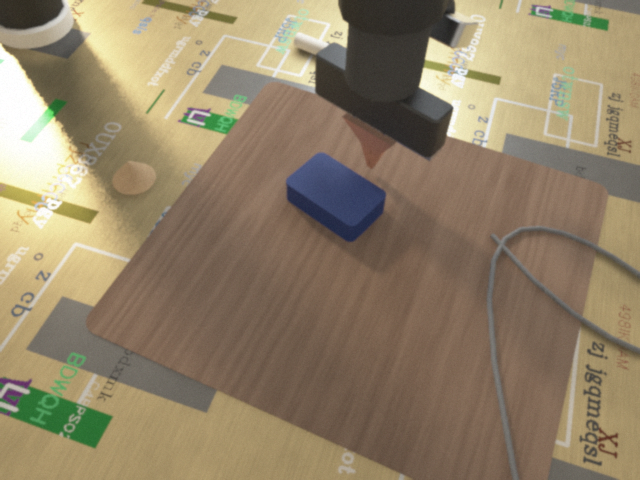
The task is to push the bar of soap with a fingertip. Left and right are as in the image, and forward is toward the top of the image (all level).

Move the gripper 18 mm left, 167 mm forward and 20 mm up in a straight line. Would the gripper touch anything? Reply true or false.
false
